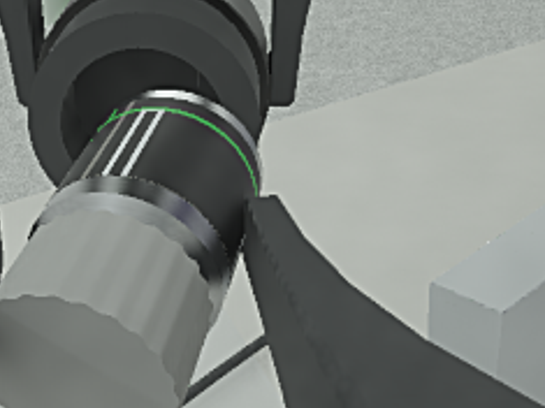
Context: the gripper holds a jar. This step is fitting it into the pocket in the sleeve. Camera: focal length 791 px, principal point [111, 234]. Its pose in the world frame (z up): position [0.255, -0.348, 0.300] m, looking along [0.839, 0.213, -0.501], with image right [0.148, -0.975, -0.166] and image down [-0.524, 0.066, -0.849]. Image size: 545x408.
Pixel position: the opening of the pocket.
[141, 128]
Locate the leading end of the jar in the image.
[181, 159]
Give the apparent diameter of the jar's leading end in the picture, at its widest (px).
137 px
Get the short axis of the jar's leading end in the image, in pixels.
112 px
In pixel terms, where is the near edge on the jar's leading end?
[193, 101]
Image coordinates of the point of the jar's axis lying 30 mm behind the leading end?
[96, 328]
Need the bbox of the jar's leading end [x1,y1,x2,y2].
[116, 98, 248, 215]
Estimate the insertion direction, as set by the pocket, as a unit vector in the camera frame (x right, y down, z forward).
[0.15, -0.53, 0.84]
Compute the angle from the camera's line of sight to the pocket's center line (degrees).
25°
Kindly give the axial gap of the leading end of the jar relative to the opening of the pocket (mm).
9 mm
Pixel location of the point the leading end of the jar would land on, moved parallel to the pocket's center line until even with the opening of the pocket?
[186, 128]
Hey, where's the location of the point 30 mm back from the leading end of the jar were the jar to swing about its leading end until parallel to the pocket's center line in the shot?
[156, 310]
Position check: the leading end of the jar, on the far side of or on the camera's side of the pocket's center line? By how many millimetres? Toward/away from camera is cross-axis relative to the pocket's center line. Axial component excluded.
camera's side, 1 mm
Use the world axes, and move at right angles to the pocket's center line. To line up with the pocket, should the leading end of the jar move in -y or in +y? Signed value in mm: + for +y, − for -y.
6
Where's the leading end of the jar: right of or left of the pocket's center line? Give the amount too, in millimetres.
right, 6 mm
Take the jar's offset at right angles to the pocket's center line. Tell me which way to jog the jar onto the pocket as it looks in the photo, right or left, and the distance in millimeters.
Left, 6 millimeters
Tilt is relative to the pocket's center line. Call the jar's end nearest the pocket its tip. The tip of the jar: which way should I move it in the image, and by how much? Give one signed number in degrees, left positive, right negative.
10°
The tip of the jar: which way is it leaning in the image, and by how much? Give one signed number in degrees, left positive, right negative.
-10°
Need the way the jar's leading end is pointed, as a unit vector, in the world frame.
[0.98, -0.20, 0.08]
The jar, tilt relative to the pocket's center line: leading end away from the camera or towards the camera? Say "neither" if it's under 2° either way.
towards
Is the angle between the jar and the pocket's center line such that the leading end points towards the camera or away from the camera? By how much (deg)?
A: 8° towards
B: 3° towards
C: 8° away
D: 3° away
A
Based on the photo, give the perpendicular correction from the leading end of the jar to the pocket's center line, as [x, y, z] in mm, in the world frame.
[0.0, 5.8, 0.6]
